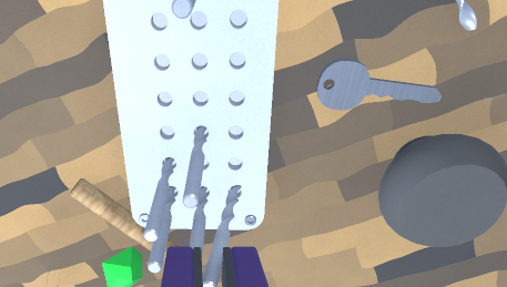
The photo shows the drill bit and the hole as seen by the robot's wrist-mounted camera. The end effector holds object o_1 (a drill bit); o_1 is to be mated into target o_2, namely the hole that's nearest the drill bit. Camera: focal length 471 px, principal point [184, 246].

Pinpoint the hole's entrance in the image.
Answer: [234, 192]
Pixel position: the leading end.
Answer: [235, 187]
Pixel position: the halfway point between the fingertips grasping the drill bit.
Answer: [211, 262]
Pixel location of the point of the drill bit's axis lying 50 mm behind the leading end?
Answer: [216, 259]
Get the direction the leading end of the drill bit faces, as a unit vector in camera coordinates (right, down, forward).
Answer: [0.21, -0.55, 0.81]
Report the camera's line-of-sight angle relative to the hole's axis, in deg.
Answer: 30.9 deg
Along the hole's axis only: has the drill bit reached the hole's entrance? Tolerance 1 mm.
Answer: Yes
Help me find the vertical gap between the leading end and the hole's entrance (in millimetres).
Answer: 0 mm
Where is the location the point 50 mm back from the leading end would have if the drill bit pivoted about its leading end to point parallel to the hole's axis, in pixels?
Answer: [234, 268]
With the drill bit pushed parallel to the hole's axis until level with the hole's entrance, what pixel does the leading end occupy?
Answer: [235, 187]
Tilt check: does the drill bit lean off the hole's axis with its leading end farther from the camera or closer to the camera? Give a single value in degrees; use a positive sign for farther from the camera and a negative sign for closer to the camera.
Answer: +3.5
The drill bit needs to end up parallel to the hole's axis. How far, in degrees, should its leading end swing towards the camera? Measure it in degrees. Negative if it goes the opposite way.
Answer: +3.5
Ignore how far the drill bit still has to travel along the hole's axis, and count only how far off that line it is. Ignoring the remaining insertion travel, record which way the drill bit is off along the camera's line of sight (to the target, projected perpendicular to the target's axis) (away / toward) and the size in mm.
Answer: Toward, 3 mm
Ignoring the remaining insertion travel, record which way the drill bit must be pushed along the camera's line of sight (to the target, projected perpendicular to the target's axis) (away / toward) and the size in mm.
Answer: Away, 3 mm
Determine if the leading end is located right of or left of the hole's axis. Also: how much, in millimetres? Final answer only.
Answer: 0 mm
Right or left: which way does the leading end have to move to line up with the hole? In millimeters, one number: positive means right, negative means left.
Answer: 0
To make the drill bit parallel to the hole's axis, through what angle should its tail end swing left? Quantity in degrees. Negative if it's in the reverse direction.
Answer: -6.6
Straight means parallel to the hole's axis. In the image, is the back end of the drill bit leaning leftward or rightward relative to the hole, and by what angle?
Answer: Leftward, 6.6°
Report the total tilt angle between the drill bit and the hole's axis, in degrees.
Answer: 7.4 deg
